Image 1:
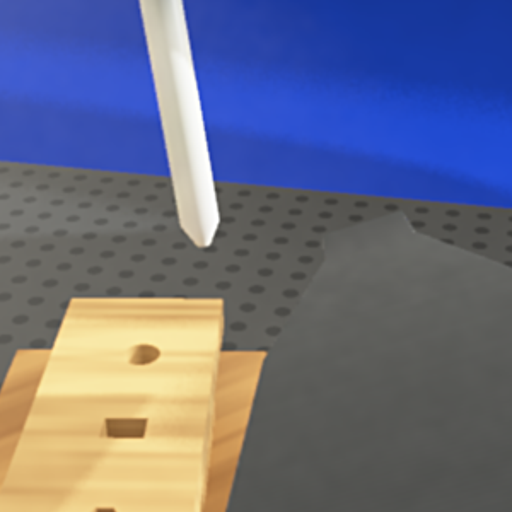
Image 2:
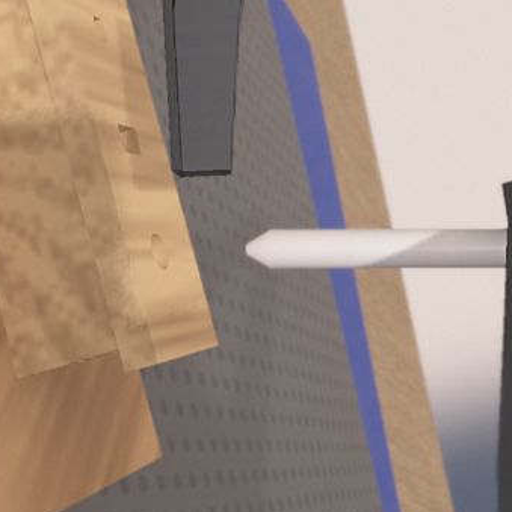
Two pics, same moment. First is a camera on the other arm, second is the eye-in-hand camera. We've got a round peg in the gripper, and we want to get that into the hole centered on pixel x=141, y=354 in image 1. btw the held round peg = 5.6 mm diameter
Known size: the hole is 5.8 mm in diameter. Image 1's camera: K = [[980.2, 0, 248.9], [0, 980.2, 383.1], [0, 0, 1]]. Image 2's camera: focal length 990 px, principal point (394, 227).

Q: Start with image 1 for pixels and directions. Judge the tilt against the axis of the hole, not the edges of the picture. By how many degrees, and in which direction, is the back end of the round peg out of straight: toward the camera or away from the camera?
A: 17°, away from the camera

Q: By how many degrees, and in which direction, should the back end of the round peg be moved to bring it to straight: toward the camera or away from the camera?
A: 17°, toward the camera

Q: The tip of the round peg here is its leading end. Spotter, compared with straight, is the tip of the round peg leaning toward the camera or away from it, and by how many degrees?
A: Toward the camera, 17°

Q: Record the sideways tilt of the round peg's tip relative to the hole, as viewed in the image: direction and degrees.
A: Right, 6°

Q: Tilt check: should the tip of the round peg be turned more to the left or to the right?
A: left

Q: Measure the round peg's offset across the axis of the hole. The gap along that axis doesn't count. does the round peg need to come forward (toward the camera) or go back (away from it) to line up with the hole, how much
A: forward, 2.7 mm

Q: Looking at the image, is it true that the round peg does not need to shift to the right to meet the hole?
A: Yes

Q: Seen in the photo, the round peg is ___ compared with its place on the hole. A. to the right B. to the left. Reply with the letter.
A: A

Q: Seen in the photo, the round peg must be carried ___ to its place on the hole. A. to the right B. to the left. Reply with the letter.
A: B
